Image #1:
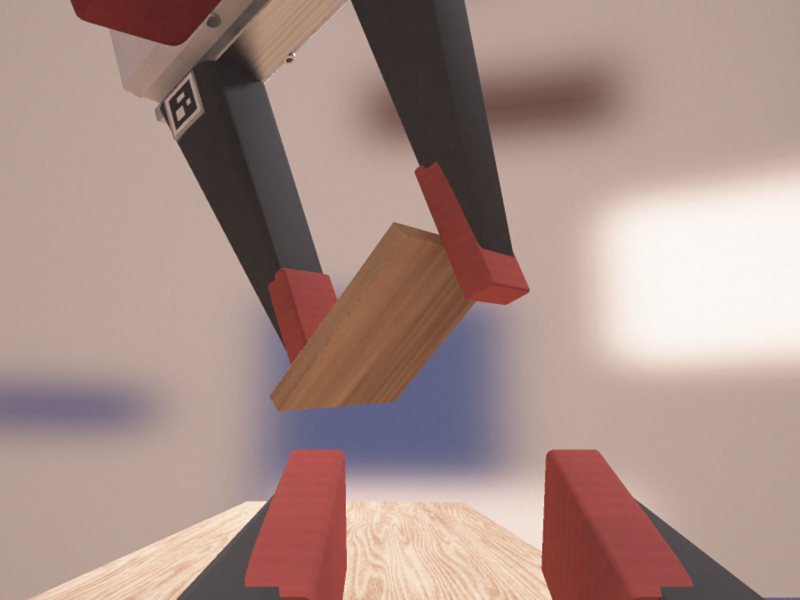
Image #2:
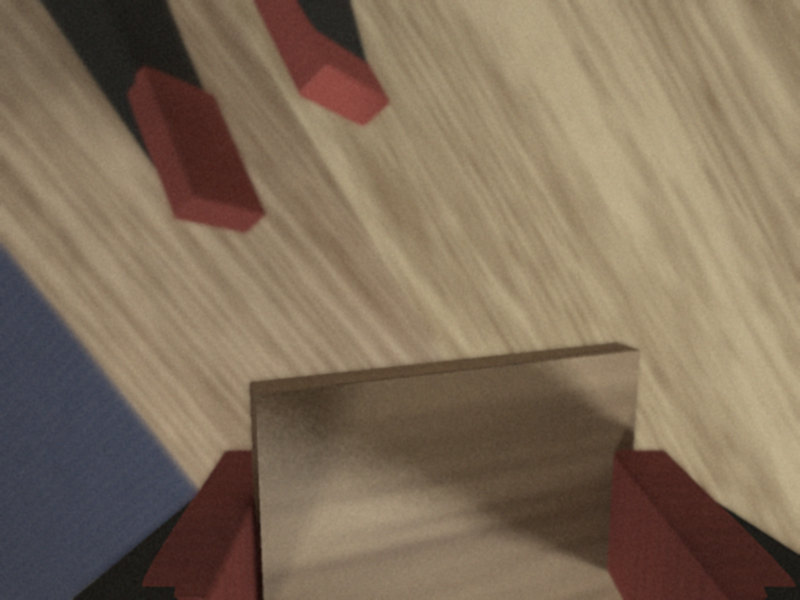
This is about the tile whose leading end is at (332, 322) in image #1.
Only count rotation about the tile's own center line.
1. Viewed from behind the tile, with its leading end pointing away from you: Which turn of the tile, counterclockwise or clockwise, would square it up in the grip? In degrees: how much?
21 deg counterclockwise
